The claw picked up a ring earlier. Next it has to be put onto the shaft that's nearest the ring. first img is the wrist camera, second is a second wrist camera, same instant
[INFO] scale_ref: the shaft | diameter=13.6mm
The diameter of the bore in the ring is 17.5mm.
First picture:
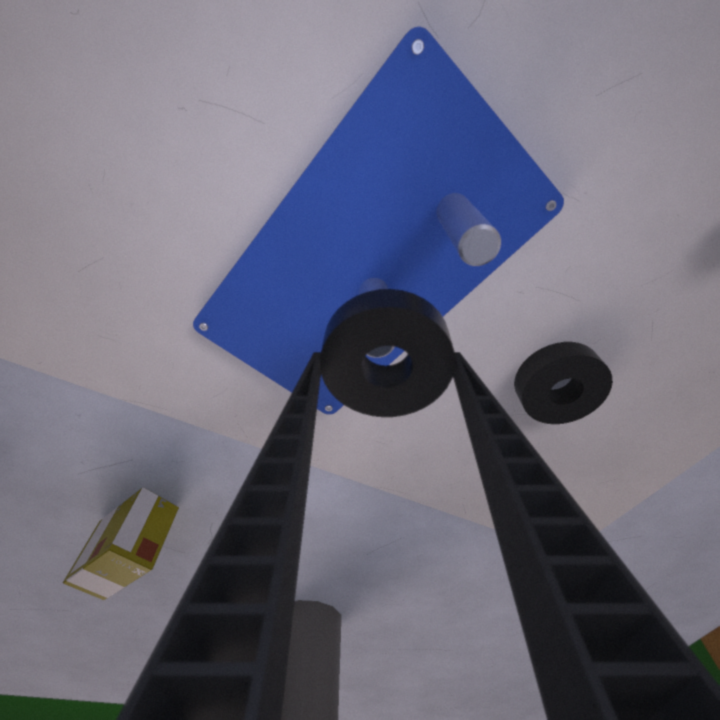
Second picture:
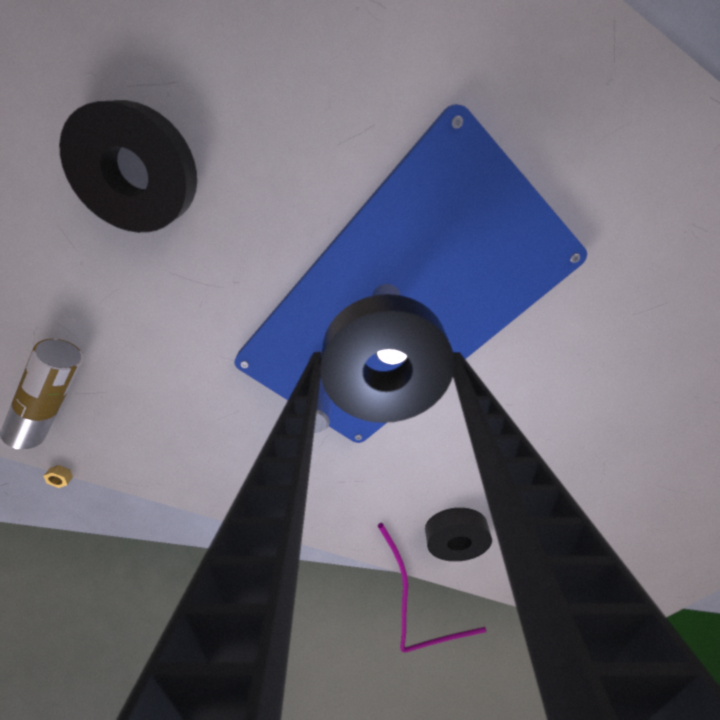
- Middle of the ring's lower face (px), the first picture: [386, 346]
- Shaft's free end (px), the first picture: [377, 343]
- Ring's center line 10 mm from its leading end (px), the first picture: [386, 361]
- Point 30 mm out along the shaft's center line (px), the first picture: [380, 395]
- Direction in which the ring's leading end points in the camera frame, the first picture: [0.03, -0.57, 0.82]
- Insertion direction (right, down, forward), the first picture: [0.00, -0.56, 0.83]
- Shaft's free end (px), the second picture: [393, 350]
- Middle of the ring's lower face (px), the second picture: [384, 351]
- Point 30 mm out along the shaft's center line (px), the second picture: [399, 402]
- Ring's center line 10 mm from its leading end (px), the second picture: [386, 366]
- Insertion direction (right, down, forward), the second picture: [0.00, -0.56, 0.83]
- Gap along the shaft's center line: 1.0 mm
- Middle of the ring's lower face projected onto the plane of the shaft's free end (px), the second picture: [384, 350]
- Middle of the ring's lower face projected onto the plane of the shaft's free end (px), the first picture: [386, 344]

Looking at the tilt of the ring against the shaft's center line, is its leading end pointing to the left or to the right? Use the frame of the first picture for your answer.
Right

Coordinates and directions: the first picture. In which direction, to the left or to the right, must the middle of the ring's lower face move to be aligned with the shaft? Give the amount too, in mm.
3.2 mm left

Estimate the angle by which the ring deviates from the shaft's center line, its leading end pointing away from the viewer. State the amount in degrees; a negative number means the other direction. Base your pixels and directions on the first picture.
-1

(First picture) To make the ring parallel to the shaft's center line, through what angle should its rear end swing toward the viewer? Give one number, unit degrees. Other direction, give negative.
1

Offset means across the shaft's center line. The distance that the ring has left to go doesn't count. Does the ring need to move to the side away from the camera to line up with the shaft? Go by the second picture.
Yes
